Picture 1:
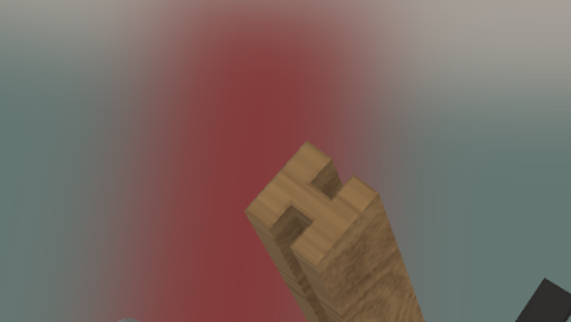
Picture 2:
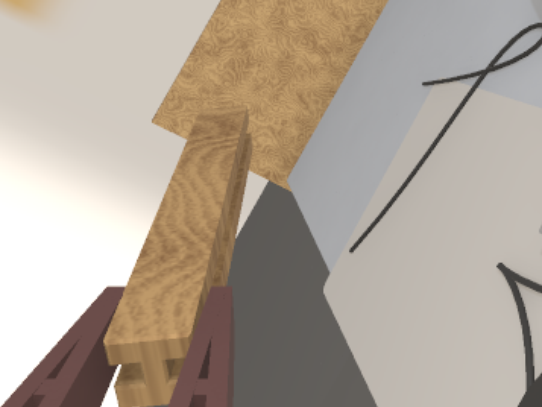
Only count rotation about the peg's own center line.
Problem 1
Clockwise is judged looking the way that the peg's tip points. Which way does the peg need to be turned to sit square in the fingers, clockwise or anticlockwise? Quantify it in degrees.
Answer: clockwise, 4°
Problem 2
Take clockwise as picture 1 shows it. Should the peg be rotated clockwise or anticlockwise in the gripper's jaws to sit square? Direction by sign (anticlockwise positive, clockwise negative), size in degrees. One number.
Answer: 4
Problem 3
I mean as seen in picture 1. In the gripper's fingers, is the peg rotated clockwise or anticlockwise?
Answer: clockwise
